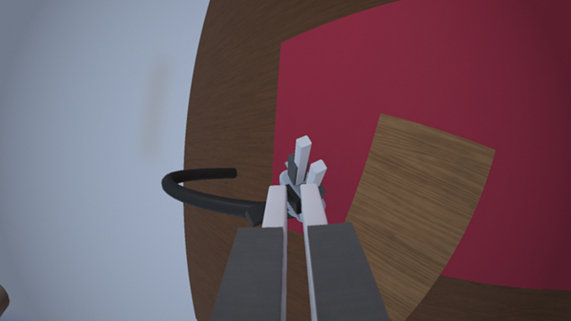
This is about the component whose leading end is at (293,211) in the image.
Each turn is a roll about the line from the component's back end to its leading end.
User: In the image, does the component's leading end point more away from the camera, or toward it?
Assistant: away

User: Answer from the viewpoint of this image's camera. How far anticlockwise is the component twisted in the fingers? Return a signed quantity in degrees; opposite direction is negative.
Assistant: 23.1

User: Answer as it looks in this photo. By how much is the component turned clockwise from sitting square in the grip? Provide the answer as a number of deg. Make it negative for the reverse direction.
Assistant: -23.1
